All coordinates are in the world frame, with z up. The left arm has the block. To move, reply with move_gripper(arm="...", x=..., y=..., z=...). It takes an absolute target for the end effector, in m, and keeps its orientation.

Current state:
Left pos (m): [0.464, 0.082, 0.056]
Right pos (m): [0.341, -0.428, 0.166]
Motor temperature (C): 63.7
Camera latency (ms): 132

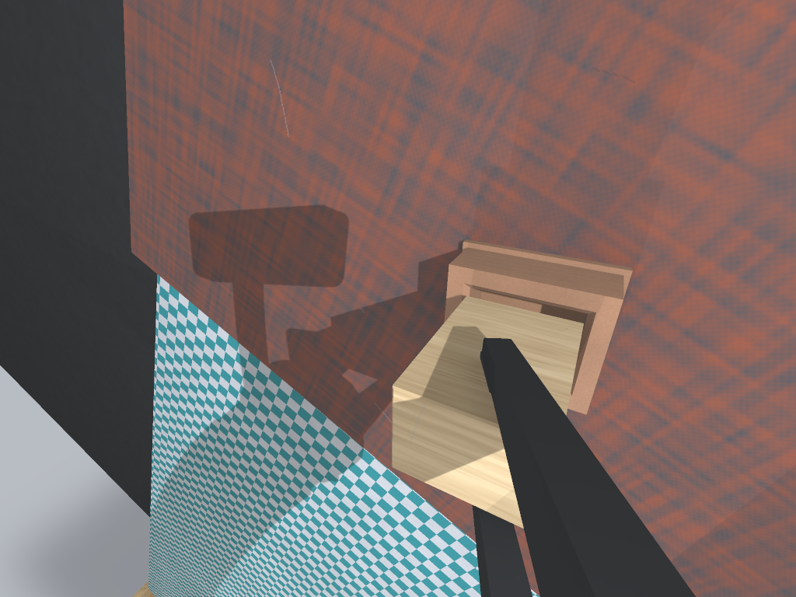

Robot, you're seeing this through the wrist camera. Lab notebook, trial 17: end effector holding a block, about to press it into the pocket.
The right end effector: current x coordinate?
0.341

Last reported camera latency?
132 ms

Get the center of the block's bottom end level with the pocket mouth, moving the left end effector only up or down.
move_gripper(arm="left", x=0.464, y=0.082, z=0.053)

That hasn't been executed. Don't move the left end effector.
move_gripper(arm="left", x=0.464, y=0.082, z=0.056)
